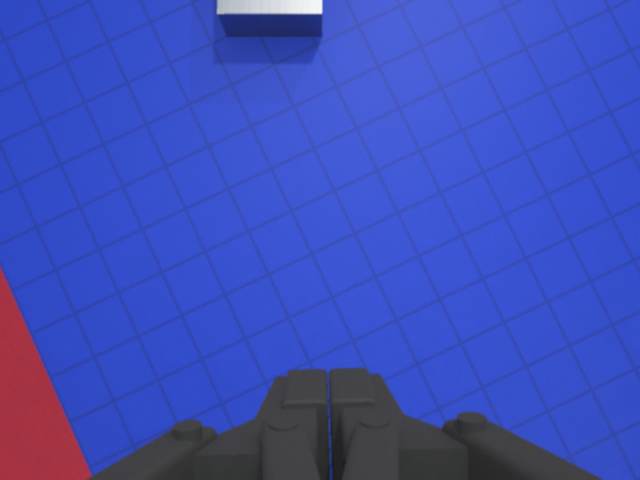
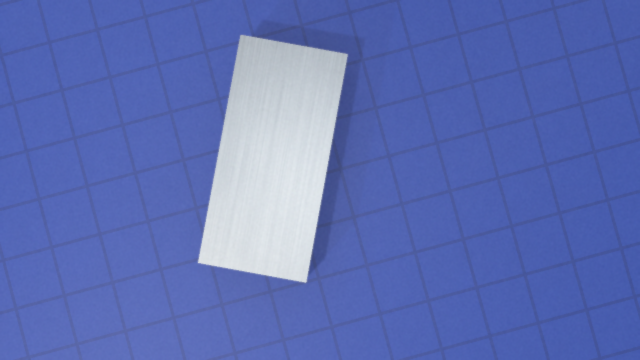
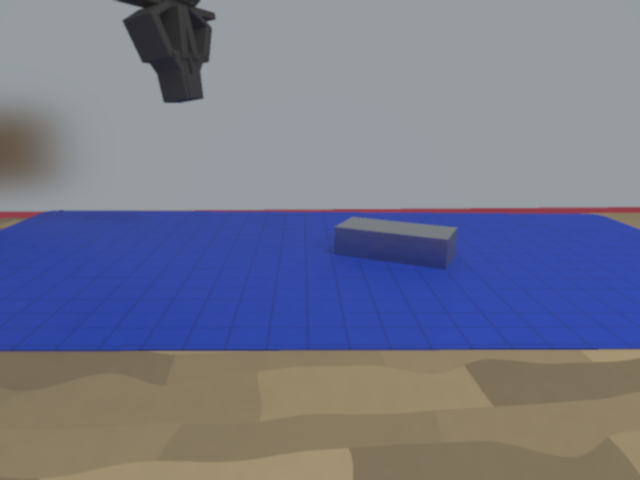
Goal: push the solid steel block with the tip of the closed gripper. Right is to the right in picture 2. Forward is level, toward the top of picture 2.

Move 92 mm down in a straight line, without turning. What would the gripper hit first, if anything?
Nothing
